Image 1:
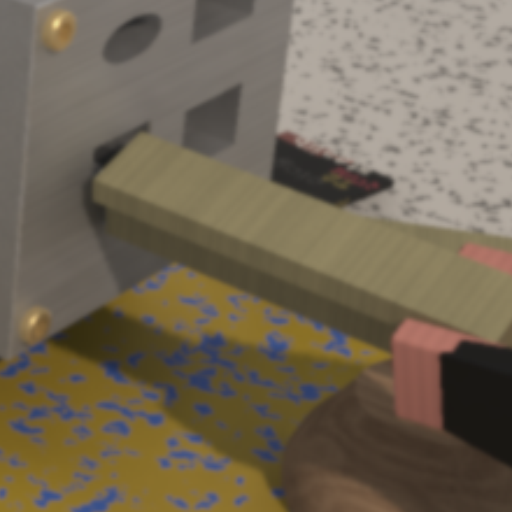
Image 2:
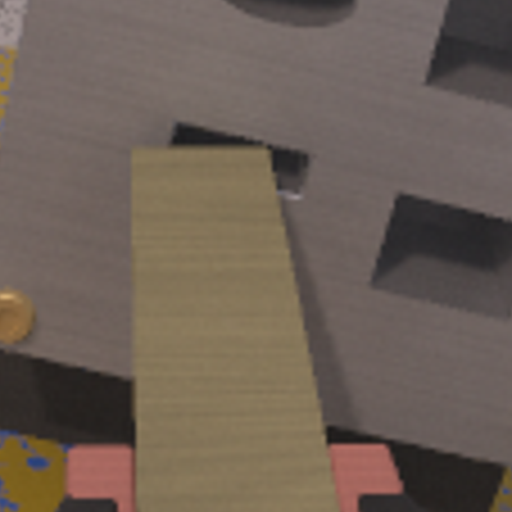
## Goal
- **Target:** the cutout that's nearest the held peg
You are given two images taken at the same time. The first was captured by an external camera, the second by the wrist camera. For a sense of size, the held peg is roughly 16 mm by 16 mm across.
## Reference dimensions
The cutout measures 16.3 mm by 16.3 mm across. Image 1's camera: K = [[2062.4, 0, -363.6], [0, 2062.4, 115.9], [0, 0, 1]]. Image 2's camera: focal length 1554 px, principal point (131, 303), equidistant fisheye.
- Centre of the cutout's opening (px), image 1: (119, 176)
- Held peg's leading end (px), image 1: (115, 189)
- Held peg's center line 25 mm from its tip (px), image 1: (244, 242)
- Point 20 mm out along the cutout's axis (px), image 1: (215, 215)
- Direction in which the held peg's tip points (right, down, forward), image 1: [-0.75, -0.34, 0.57]
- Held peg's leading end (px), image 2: (198, 207)
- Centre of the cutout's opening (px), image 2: (227, 202)
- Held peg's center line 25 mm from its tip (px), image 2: (208, 315)
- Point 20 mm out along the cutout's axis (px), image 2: (222, 270)
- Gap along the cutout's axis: 2 mm
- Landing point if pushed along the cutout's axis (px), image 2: (198, 201)
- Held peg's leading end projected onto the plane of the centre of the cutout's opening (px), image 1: (107, 186)
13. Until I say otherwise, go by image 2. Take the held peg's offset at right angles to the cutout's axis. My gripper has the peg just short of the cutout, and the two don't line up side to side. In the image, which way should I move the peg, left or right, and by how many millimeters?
Right, 3 mm
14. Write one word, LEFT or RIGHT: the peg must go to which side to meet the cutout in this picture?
RIGHT
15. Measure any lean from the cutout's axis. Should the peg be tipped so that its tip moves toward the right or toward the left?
Its tip should move toward the right.
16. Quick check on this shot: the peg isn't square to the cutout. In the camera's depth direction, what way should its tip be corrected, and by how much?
Away from the camera, 4.9°
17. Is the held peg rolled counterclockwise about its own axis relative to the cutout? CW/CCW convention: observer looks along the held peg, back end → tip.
Yes
